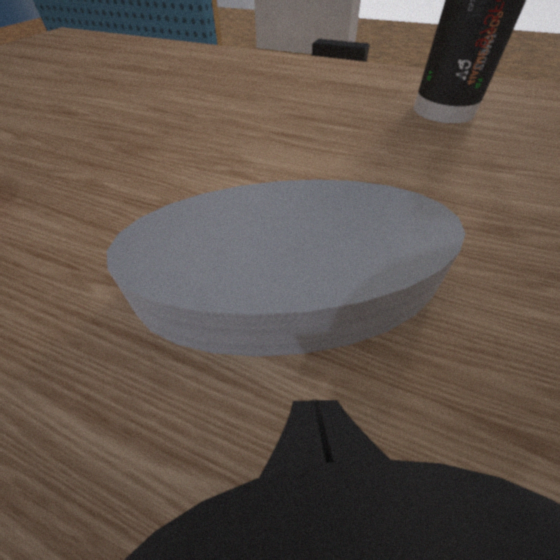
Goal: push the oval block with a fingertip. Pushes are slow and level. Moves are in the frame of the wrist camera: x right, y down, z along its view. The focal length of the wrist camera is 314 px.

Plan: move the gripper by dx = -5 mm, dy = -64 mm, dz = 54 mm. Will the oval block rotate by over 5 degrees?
No

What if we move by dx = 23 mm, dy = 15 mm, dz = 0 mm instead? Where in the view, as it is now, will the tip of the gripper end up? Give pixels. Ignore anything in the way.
(388, 470)

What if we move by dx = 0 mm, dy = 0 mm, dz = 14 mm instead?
(310, 406)

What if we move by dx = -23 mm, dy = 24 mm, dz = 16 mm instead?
(246, 470)

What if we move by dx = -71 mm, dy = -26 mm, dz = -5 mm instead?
(77, 346)

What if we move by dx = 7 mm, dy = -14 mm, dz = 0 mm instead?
(337, 380)
